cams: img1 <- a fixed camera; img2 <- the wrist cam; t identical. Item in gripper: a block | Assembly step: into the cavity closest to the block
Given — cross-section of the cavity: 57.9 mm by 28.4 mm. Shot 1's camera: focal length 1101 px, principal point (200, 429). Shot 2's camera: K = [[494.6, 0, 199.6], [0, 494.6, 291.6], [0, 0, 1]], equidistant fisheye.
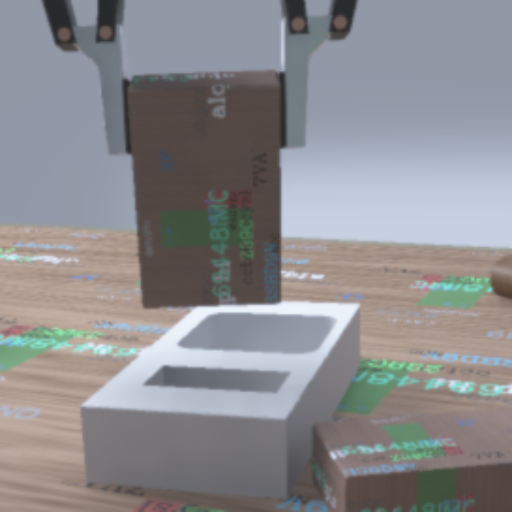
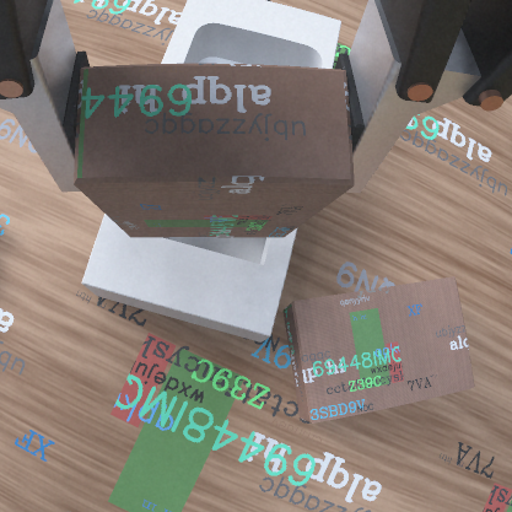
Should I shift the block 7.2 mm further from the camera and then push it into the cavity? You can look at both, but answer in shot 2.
Not yet. Swing the block's upper end 9° further from the camera, pivoting on its tip. Roll it 16° clockwise, as seen from its upper end. Then make that move, and slide it straight in.
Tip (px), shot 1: (211, 295)
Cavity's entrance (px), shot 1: (217, 378)
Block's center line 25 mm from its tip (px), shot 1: (209, 235)
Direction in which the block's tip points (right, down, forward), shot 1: [0.04, 0.87, 0.49]
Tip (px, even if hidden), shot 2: (207, 202)
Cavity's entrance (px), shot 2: (207, 217)
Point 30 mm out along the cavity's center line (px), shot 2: (209, 192)
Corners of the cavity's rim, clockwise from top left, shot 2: (154, 172), (278, 205), (263, 265), (135, 230)
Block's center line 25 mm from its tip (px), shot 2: (208, 187)
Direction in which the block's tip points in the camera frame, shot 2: [0.00, 0.02, 1.00]
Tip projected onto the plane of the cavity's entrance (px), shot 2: (205, 233)
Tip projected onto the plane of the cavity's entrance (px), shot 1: (215, 383)
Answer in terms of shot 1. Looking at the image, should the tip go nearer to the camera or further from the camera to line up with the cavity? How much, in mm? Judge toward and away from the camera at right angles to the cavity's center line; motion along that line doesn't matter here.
7.1 mm further
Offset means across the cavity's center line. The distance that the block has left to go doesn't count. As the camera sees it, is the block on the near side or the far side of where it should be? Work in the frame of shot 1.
the near side
